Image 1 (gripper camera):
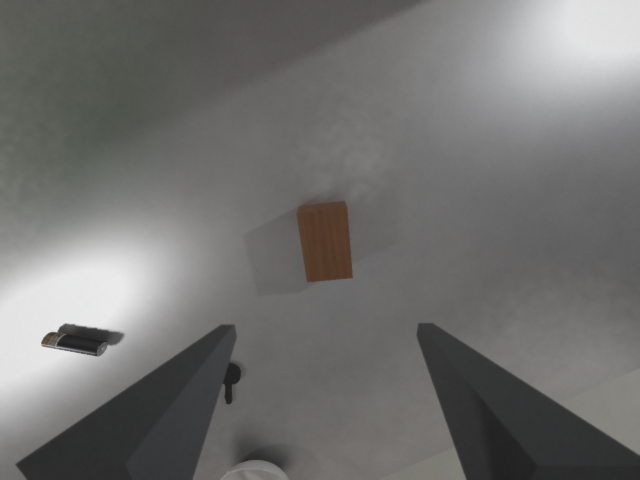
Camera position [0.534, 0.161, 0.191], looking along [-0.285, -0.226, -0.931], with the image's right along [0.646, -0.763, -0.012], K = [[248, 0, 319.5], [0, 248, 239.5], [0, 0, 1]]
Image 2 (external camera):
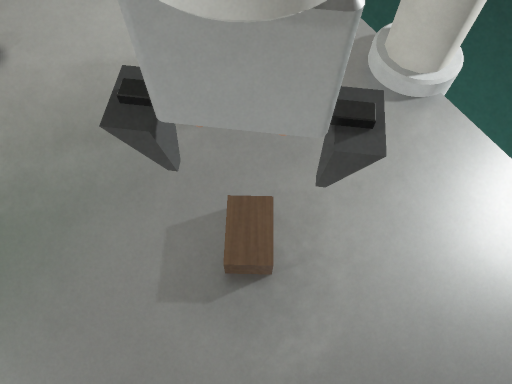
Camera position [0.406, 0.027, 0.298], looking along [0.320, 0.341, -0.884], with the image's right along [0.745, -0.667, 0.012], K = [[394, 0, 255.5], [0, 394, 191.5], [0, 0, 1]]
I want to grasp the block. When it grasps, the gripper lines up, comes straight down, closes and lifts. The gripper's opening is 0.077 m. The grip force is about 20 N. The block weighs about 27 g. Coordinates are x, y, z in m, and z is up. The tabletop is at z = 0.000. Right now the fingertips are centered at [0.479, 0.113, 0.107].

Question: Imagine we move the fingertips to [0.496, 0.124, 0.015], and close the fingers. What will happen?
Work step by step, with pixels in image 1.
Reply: Open fingertips: [275, 221] and [379, 220]
Their height above the table: 0.015 m
Way in: clear.
The fingers overlap it by 0.007 m from their tips.
Width at the pads: 0.035 m
Once gripped, the pads press on it head-on.
Weight: about 27 g
Center of mass: [325, 241], 0.019 m horizontally from the middle of where it's gripped
The pads can hold that.
Answer: It's held firmly, and lifts cleanly.
